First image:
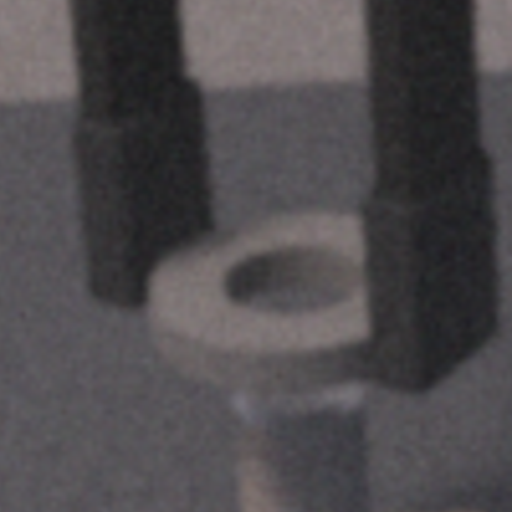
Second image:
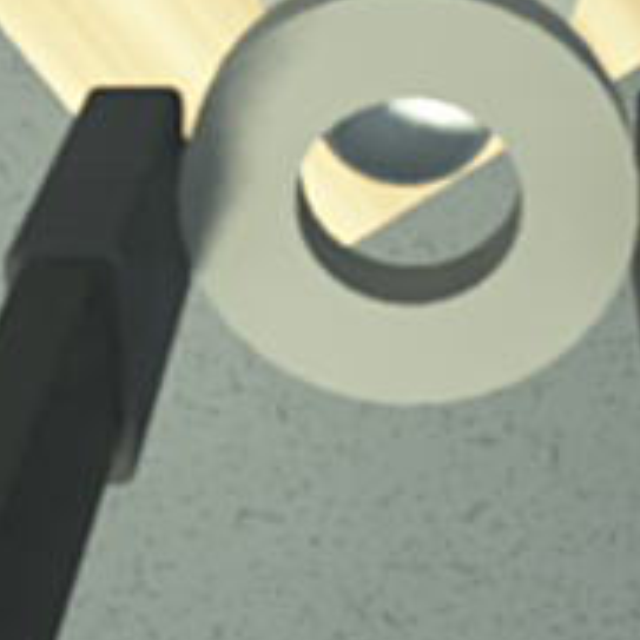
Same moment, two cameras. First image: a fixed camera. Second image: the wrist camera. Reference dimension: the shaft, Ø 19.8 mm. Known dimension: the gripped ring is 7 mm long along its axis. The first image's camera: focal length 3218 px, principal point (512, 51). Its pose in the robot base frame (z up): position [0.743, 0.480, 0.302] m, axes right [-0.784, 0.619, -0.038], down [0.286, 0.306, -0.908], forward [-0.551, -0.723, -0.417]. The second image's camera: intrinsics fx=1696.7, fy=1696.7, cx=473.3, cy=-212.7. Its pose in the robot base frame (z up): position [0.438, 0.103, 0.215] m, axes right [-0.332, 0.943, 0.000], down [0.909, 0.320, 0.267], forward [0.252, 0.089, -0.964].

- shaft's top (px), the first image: (297, 386)
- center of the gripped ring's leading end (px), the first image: (296, 321)
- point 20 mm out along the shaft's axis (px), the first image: (288, 270)
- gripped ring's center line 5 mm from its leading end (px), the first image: (294, 291)
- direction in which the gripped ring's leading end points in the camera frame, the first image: [0.04, 0.91, 0.42]
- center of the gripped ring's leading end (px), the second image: (411, 167)
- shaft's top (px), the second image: (405, 109)
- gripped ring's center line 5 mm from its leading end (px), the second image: (410, 193)
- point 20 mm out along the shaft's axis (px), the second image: (397, 207)
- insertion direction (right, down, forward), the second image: [0.00, -0.27, 0.96]
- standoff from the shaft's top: 11.8 mm
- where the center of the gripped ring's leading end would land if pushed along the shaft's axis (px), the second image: (415, 113)
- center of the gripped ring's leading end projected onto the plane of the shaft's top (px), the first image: (301, 389)
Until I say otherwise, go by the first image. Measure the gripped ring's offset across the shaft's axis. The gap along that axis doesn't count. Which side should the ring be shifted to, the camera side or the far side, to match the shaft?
The far side, 1.0 mm.
